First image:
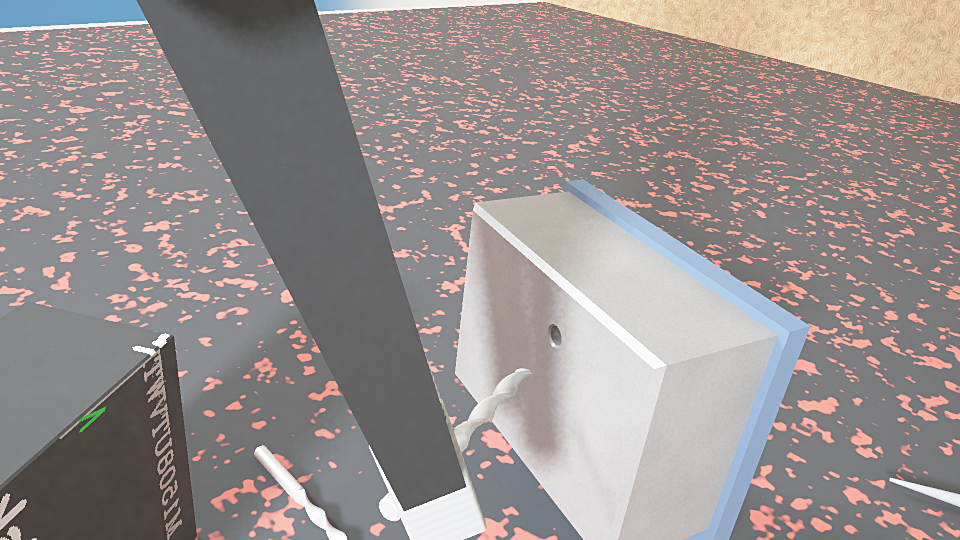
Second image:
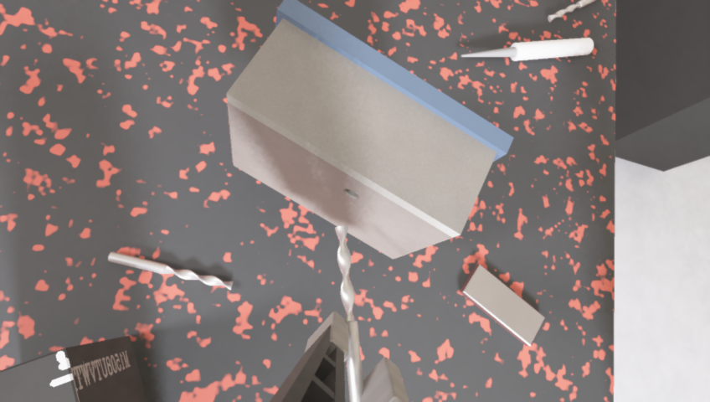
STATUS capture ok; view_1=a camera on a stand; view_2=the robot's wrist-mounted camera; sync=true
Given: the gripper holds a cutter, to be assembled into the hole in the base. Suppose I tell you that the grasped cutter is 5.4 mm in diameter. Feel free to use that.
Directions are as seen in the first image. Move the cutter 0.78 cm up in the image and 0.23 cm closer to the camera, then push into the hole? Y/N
No. Tilt the cutter's rear end 18° up in the image and 29° farther from the camera, pivoting on its leading end. Then make that move, and push it straight in.
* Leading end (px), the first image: (523, 372)
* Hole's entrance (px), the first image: (554, 336)
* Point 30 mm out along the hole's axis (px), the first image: (460, 357)
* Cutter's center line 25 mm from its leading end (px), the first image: (481, 415)
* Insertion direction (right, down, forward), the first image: [0.88, -0.14, 0.46]
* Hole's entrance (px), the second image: (351, 194)
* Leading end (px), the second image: (341, 226)
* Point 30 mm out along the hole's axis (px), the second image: (313, 261)
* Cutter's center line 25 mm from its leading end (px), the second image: (347, 291)
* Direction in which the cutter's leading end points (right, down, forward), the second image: [-0.10, -0.95, 0.30]
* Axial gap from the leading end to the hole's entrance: 1.12 cm
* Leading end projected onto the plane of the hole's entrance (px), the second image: (354, 203)
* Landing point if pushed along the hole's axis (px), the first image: (557, 364)
